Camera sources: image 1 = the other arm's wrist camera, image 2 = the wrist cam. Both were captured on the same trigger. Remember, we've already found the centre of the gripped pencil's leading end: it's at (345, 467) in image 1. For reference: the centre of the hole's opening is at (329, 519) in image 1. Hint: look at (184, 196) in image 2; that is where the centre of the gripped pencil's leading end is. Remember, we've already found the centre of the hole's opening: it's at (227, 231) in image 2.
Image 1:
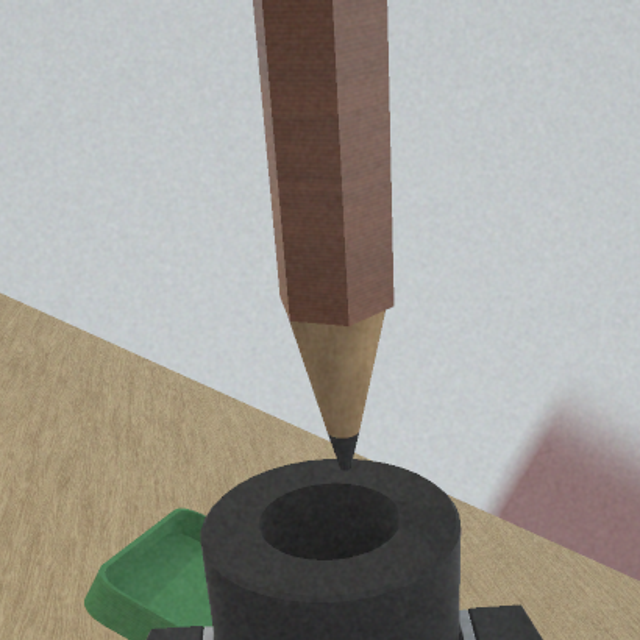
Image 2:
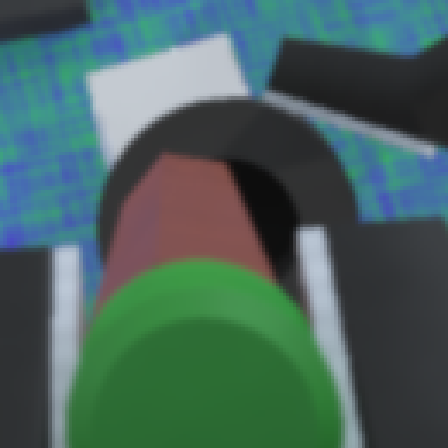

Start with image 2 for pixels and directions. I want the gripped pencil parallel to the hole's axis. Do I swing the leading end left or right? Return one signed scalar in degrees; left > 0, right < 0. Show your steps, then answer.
Leading end at (184, 196)
50 mm back along its center line: (189, 253)
If it were straight, that would be at (142, 232)
The difference has a component of 46.6 px right
At about 15.05 px/mm, that's 46.6 / 15.05 = 3.1 mm
Its back end leans asin(3.1 / 50) = 4° that way, so its leading end points left
Final answer: -4

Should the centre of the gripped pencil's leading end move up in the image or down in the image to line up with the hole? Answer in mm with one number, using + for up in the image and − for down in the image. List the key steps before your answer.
Leading end at (184, 196), hole at (227, 231)
Gap along the axis ≈ 2.8 mm
Pushed straight in, it lands at (186, 195)
Its miss has a component of 35.3 px up in the image
Scale that way ≈ 11.14 px/mm
Offset = 35.3 / 11.14 = 3.2 mm
Final answer: -3.2

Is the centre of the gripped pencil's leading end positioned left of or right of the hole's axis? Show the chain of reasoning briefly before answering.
Leading end at (184, 196), hole at (227, 231)
Gap along the axis ≈ 2.8 mm
Pushed straight in, it lands at (186, 195)
Its miss has a component of 41.2 px left
Scale that way ≈ 11.02 px/mm
Offset = 41.2 / 11.02 = 3.7 mm
Final answer: Left
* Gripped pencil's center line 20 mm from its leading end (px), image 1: (334, 268)
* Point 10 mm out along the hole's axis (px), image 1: (323, 423)
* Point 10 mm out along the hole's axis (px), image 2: (223, 238)
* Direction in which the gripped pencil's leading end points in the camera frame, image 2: [0.05, 0.08, 1.00]
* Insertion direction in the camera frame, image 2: [0.11, 0.11, 0.99]
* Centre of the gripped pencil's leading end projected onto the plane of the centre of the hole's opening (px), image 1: (346, 492)
